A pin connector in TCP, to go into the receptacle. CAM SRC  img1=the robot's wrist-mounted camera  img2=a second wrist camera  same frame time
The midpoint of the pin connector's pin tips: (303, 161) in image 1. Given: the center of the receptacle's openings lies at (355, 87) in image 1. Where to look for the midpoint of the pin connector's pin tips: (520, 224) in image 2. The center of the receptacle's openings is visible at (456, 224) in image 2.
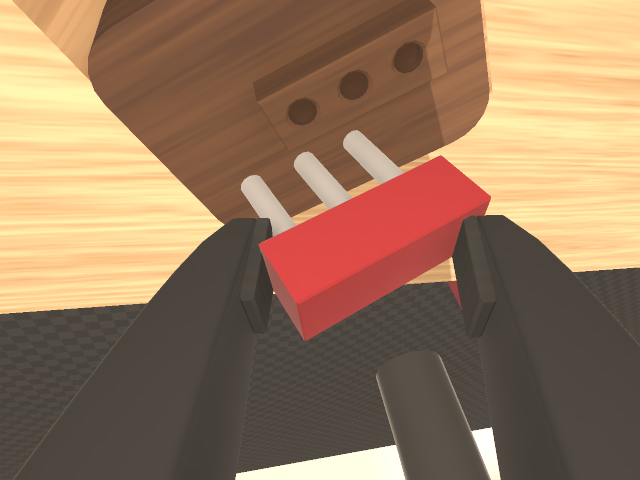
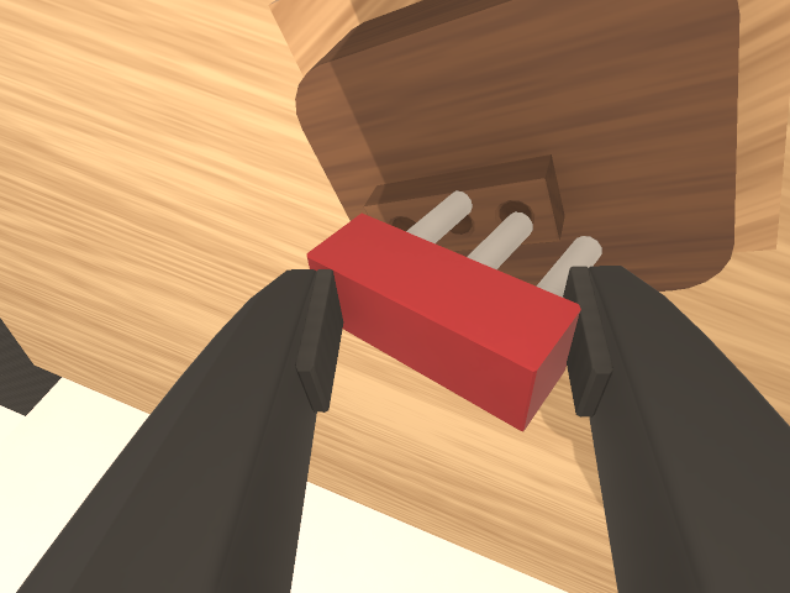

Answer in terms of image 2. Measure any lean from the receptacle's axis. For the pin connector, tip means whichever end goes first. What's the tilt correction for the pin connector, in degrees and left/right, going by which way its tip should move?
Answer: 18.7° left

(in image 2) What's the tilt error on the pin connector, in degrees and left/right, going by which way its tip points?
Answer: 18.7° right

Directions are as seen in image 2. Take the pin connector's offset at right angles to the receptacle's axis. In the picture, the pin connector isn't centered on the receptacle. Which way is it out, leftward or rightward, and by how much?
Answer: Rightward, 11.1 mm

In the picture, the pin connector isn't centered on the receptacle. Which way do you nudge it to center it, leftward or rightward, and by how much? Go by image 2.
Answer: Leftward, 11.1 mm

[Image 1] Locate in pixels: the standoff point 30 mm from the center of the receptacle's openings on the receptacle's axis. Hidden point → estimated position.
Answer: (403, 182)

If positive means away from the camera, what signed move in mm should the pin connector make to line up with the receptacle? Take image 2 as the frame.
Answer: +11.9 mm

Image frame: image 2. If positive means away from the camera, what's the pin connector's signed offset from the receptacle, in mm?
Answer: -11.9 mm

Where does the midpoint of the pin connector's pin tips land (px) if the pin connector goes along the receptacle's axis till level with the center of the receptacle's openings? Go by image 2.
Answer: (528, 195)

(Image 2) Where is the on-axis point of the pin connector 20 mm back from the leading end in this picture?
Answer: (456, 289)

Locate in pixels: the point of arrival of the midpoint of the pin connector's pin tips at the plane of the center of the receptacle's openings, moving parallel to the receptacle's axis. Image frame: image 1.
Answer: (296, 137)

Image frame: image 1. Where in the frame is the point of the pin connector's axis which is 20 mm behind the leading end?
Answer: (357, 223)

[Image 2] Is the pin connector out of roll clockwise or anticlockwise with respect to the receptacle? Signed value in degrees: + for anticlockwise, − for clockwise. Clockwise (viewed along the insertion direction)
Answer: -18.7

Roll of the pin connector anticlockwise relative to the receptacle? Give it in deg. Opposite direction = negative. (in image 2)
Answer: -18.7

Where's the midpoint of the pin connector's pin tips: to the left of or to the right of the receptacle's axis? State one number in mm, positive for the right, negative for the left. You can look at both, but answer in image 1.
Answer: -15.3

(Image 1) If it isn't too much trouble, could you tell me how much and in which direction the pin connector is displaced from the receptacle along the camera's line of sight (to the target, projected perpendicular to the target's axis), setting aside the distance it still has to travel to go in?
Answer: 5.5 mm away from the camera
